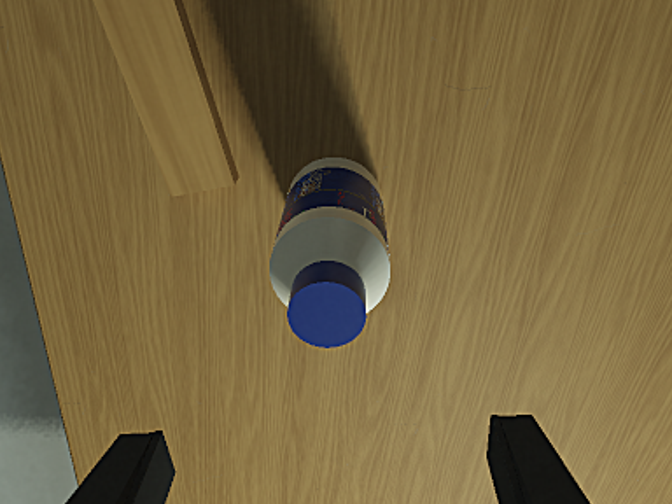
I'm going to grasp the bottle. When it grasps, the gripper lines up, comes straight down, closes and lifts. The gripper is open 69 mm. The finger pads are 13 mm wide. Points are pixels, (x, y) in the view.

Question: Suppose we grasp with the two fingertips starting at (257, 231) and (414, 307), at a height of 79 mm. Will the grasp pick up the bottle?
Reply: Yes
